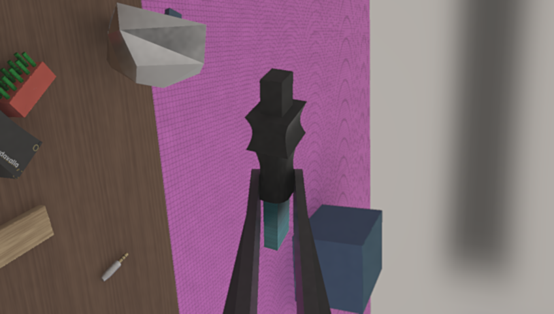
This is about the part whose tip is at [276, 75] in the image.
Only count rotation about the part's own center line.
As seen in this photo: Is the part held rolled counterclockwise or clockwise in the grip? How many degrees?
22° clockwise
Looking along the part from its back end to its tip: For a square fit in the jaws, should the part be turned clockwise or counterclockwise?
Clockwise
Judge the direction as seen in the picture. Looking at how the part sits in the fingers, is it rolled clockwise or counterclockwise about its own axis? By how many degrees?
22° clockwise
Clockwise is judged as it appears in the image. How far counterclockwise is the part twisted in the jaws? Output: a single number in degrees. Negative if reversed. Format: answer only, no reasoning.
-22
